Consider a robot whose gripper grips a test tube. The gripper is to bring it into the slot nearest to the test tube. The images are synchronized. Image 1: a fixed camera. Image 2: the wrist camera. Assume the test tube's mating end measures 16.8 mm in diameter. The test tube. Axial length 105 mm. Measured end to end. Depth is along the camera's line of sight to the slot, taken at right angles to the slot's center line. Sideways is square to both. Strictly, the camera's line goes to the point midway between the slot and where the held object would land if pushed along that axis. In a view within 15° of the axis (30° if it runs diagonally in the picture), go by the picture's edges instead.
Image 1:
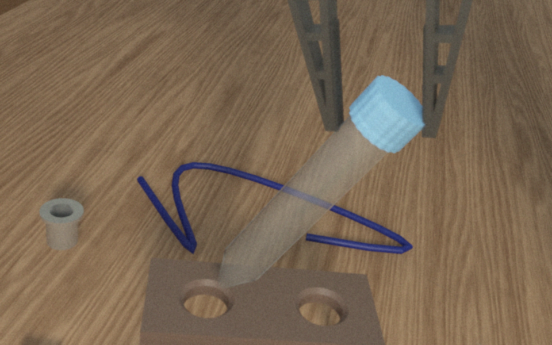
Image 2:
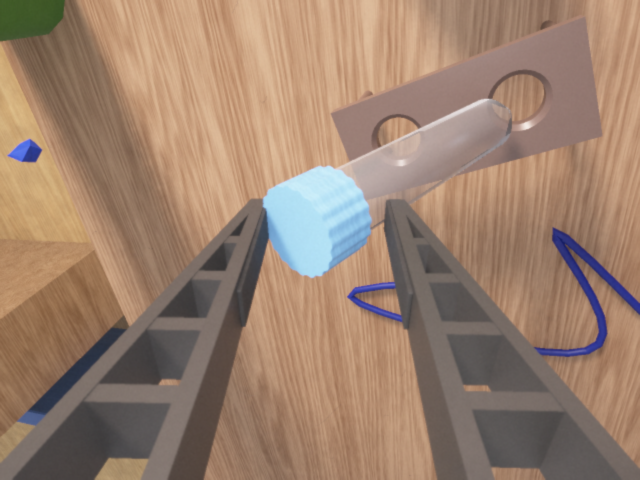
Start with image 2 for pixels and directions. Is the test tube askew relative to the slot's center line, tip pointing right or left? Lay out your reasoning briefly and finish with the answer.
Tip at (505, 114)
50 mm back along its center line: (432, 155)
If it were straight, that would be at (520, 164)
The difference has a component of 80.6 px left
At about 3.92 px/mm, that's 80.6 / 3.92 = 20.6 mm
Its back end leans asin(20.6 / 50) = 24° that way, so its tip points right
Answer: right
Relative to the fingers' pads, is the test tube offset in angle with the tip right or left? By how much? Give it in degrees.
right, 41°
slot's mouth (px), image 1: (206, 297)
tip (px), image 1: (222, 283)
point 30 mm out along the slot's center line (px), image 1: (214, 237)
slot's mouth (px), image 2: (519, 101)
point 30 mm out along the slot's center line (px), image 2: (528, 125)
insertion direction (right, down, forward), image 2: [0.28, -0.51, 0.82]
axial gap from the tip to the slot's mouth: 7.1 mm
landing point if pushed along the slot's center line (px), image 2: (504, 108)
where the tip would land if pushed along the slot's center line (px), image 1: (220, 297)
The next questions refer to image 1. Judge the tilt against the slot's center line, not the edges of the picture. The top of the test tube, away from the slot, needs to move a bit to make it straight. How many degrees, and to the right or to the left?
26° to the left
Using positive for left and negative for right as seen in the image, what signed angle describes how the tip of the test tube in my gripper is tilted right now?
26°
